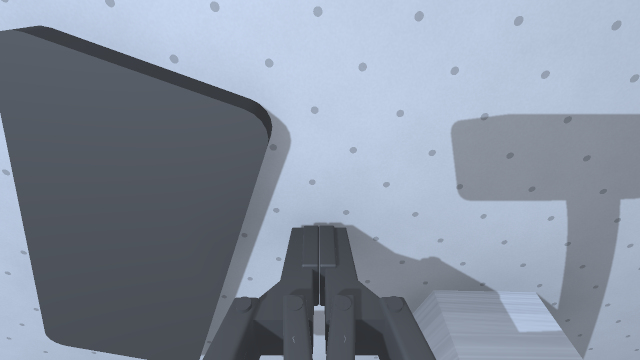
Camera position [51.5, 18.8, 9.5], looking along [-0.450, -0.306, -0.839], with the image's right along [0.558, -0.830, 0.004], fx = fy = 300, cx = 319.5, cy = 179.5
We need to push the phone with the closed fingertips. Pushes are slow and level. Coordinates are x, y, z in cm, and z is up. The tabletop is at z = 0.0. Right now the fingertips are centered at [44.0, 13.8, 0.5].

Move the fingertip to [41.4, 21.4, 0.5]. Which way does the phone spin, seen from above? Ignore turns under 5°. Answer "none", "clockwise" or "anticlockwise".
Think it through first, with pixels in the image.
The push goes from [319, 245] to [112, 204].
In the image, it goes mostly left.
The center of mass is at [136, 252].
The push's line passes above the center of mass.
Pushing left, above the center of mass, turns it counterclockwise.
Answer: anticlockwise

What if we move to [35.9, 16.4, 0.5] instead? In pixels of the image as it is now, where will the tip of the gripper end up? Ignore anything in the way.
[187, 320]

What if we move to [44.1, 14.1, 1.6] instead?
[313, 261]
